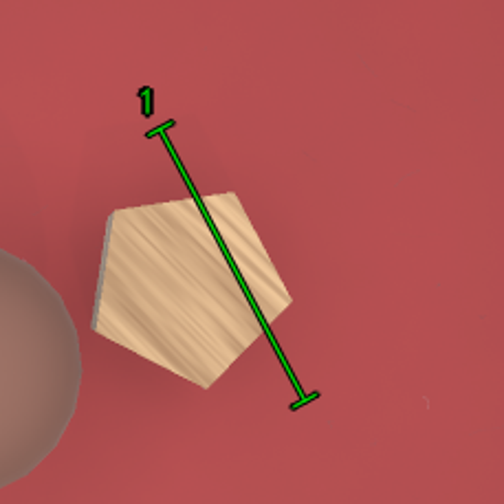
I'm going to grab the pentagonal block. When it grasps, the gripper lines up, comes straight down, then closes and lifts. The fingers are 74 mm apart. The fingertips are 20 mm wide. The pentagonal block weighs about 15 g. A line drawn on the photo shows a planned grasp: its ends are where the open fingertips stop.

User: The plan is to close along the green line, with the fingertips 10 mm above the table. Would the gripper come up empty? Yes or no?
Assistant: No
